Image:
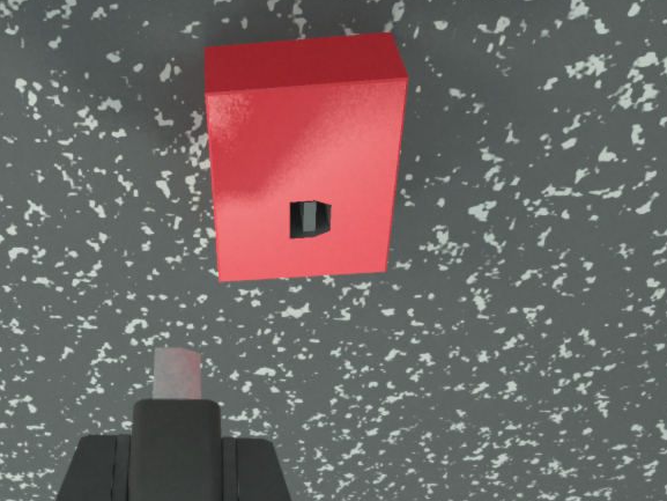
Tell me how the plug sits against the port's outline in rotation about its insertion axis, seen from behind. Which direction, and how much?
Clockwise, 6 degrees
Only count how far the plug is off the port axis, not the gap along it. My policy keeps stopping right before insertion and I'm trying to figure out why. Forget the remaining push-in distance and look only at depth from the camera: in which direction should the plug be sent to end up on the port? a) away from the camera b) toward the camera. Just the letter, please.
b
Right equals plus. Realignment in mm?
24 mm
